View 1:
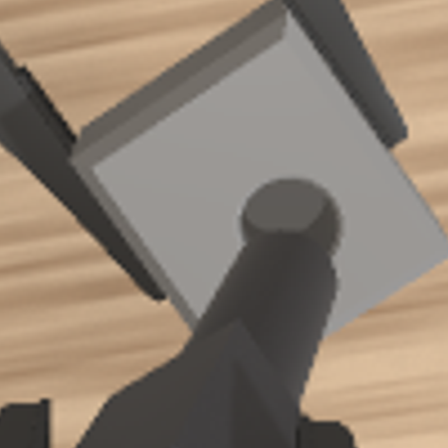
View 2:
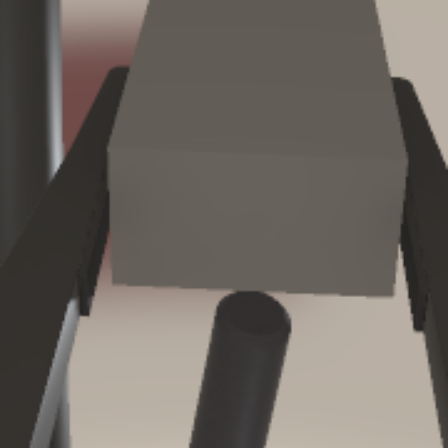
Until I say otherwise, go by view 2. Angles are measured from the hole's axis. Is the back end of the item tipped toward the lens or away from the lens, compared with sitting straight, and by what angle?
Toward the lens, 6°

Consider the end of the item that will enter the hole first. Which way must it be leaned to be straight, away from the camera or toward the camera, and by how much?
Toward the camera, 6°

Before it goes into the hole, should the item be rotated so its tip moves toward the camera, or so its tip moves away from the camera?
It should be rotated so its tip moves toward the camera.

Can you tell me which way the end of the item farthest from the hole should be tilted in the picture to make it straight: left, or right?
Right

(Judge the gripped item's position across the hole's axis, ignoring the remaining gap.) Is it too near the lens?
Yes

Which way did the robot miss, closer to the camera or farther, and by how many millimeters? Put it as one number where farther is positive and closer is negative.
-1 mm

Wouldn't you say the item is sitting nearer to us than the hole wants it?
Yes

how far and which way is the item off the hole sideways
1 mm left

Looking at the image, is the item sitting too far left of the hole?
Yes
